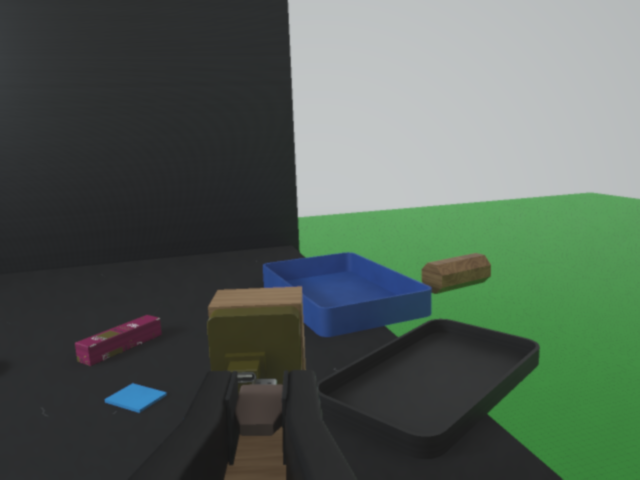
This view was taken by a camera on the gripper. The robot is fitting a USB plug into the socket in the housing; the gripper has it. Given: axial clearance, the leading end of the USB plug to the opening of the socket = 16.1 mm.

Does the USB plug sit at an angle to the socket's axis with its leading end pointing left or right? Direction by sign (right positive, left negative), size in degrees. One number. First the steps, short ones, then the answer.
Leading end at (265, 381)
20 mm back along its center line: (259, 413)
If it were straight, that would be at (259, 413)
The difference has a component of 0.0 px left
At about 3.29 px/mm, that's 0.0 / 3.29 = 0.0 mm
Its tail end leans asin(0.0 / 20) = 0° that way
So: 0
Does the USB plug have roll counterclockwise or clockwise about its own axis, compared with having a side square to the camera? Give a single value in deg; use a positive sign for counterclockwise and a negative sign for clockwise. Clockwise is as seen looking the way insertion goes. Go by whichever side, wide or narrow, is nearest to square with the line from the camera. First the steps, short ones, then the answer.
Across its leading end, its midline runs from (253, 382) to (277, 381)
Square to the camera, that would run from (253, 380) to (276, 383)
So it's rolled about 10° counterclockwise
So: 10
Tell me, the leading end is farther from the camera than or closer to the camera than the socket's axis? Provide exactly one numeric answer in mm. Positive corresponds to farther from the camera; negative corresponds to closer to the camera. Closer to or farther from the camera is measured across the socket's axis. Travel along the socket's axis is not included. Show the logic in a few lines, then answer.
Leading end at (265, 381), socket at (242, 377)
Gap along the axis ≈ 16.1 mm
Pushed straight in, it lands at (268, 361)
Its miss has a component of 20.9 px closer to the camera
Scale that way ≈ 2.48 px/mm
Offset = 20.9 / 2.48 = 8.4 mm
So: -8.4
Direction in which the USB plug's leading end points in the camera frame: [-0.02, -0.21, 0.98]
